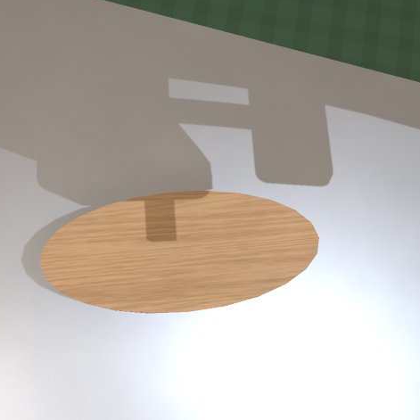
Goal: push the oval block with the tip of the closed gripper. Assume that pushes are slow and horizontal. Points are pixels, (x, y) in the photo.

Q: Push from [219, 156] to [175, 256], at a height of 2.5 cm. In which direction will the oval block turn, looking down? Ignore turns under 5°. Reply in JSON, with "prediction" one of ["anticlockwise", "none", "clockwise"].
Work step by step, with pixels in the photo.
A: In the photo, it goes mostly down.
The center of mass is at [175, 254].
The push's line passes through the center of mass.
Pushing down, through the center of mass, slides it with almost no turn.
Answer: {"prediction": "none"}
